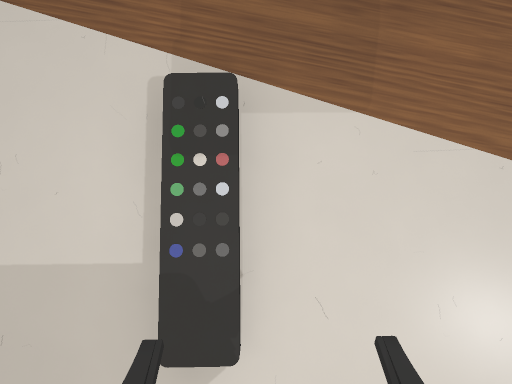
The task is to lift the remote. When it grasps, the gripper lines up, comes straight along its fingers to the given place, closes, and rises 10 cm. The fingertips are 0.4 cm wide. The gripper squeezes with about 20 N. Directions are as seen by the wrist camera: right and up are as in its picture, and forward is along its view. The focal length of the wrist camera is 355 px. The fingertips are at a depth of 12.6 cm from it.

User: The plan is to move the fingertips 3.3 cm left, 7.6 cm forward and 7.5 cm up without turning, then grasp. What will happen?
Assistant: It's held firmly, and lifts cleanly.
